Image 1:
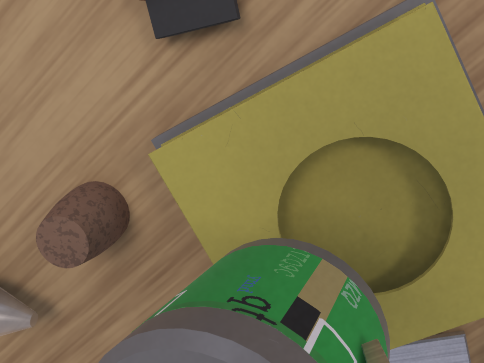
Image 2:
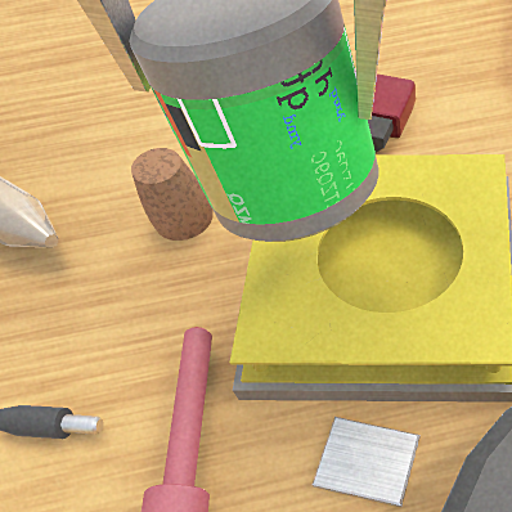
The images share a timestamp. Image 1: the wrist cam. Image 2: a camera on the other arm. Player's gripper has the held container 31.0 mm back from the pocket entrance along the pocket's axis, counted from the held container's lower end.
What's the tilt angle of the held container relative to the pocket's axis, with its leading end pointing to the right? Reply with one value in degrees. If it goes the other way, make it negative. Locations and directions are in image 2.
+5
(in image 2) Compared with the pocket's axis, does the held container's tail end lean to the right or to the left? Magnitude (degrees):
5° left
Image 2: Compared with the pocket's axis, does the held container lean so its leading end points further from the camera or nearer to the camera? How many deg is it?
12° nearer
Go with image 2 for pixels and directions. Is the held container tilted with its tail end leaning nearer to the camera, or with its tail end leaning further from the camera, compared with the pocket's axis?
further
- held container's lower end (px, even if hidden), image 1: (289, 329)
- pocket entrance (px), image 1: (362, 220)
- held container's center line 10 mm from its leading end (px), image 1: (276, 351)
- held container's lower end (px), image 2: (298, 192)
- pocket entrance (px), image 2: (390, 251)
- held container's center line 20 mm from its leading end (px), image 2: (273, 122)
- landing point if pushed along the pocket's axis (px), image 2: (319, 265)
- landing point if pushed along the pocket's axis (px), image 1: (298, 266)
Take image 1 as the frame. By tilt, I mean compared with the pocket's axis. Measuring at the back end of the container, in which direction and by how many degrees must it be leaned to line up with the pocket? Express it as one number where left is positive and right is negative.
-12°
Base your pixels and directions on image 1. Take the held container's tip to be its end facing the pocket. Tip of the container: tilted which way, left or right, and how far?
12° to the right
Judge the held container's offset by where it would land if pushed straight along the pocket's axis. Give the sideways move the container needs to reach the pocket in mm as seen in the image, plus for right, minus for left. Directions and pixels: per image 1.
+17.0 mm
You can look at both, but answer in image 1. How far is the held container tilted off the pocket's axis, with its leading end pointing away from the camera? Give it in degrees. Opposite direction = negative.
+6
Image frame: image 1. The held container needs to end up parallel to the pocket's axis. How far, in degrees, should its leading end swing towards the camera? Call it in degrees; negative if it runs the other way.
+6
